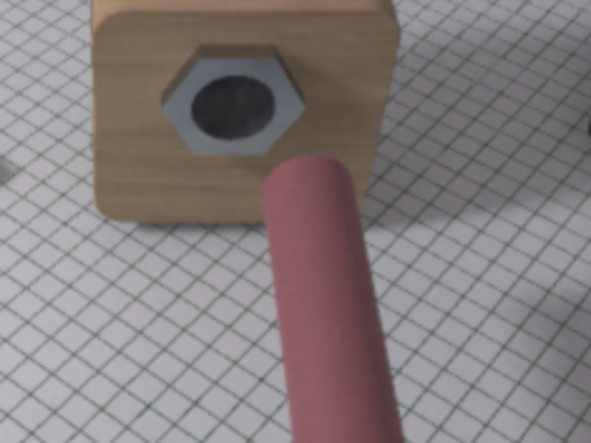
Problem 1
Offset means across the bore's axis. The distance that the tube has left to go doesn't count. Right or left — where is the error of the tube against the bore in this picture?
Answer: Right
